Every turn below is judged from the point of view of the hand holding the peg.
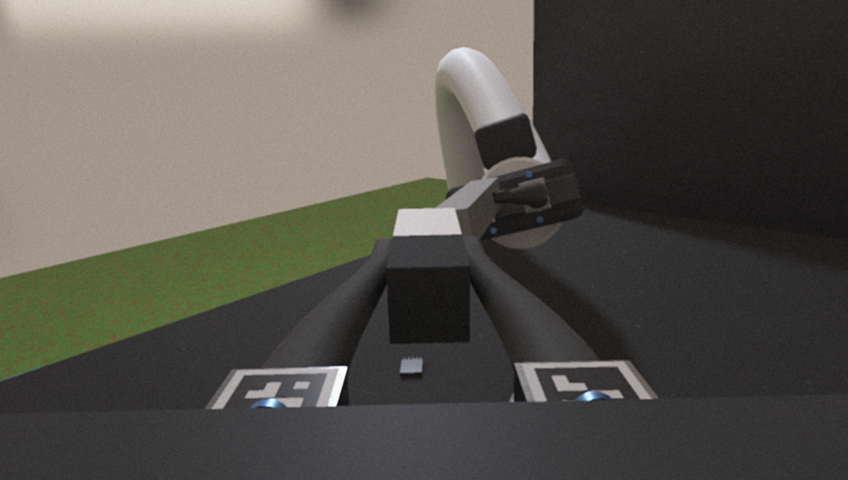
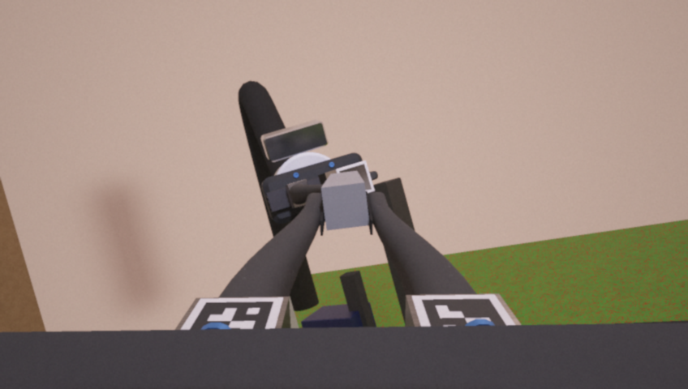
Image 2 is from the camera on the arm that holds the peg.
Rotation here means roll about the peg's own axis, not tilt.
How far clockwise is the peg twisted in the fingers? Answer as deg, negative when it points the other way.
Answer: -6
